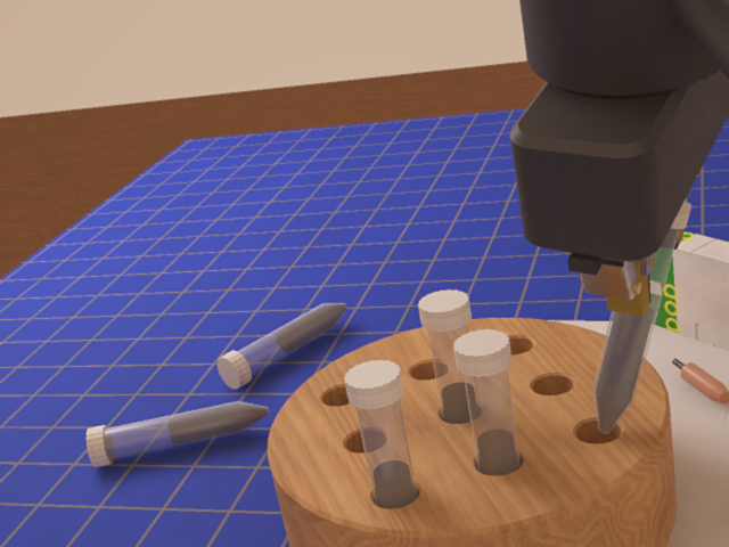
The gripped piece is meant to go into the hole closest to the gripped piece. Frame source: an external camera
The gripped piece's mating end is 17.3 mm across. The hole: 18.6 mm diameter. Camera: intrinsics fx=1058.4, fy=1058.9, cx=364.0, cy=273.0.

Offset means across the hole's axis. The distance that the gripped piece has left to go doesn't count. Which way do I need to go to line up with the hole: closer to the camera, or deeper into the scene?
Deeper into the scene.

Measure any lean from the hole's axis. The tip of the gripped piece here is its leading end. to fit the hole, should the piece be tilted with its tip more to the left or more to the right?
right

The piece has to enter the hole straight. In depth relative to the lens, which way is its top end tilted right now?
Away from the lens

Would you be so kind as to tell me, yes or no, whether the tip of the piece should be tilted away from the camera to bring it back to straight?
Yes

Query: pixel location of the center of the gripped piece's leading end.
(604, 431)

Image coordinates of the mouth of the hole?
(597, 430)

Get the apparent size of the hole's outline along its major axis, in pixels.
46

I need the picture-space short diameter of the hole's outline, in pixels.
24

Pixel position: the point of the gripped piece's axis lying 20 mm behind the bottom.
(615, 386)

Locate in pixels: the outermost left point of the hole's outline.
(575, 431)

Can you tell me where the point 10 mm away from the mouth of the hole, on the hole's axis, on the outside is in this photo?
(595, 409)

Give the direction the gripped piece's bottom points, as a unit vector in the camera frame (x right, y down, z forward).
[-0.17, 0.95, 0.26]

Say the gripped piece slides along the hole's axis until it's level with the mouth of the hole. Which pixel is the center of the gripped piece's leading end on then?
(604, 433)

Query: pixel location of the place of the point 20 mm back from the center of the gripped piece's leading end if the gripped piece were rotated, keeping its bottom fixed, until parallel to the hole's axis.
(600, 389)

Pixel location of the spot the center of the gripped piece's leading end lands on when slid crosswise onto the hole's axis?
(597, 428)
